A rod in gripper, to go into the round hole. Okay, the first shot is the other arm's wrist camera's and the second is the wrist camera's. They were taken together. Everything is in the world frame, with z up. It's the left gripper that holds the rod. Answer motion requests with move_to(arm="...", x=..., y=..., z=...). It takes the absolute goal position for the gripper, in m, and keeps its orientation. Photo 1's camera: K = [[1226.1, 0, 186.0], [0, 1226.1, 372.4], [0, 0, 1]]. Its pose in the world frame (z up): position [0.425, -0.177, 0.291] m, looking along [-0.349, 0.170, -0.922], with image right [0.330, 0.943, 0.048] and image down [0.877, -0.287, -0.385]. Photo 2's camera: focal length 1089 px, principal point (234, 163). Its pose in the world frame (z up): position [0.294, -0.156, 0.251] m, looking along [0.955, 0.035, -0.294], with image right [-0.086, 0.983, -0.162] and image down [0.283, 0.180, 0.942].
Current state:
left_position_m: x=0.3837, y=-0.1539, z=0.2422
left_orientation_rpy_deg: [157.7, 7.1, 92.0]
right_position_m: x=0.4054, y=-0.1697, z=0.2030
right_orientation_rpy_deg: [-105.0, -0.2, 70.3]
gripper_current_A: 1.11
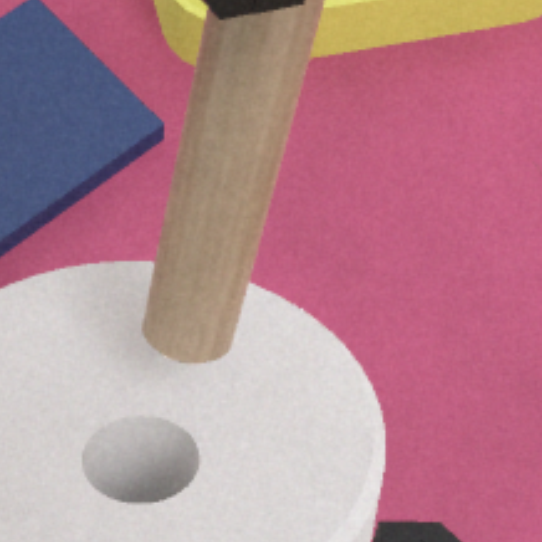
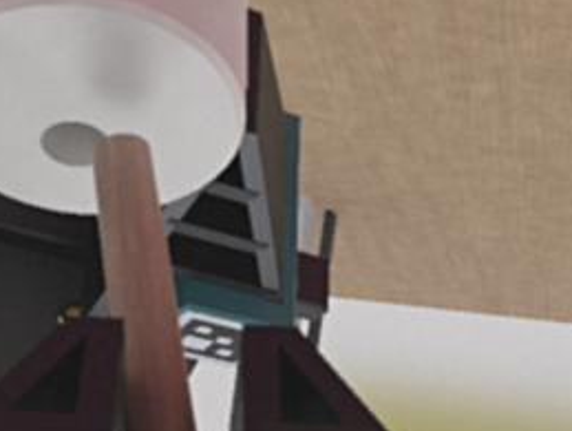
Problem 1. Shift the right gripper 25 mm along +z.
move_to(arm="right", x=0.4054, y=-0.1697, z=0.2280)
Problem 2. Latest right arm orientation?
[-105.0, -0.2, 70.3]
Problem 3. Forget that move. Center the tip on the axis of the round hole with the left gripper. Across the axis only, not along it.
move_to(arm="left", x=0.3883, y=-0.1585, z=0.2446)
